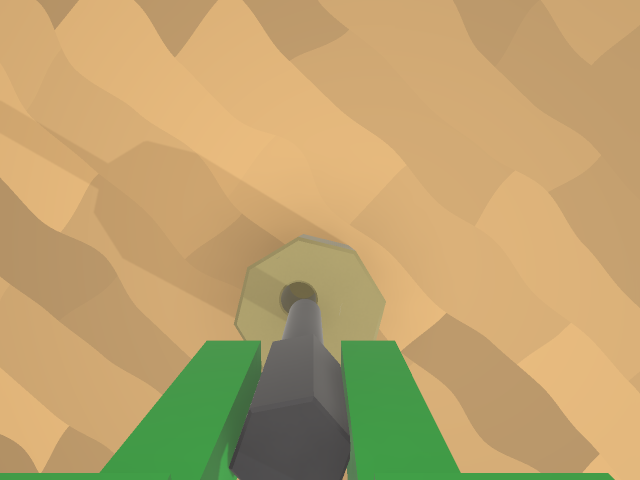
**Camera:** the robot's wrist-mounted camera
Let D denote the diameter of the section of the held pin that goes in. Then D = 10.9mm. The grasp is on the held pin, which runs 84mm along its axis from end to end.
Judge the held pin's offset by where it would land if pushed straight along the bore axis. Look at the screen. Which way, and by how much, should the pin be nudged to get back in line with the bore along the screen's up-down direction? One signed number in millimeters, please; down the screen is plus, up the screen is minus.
-5.0 mm
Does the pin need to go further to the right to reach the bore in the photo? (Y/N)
N
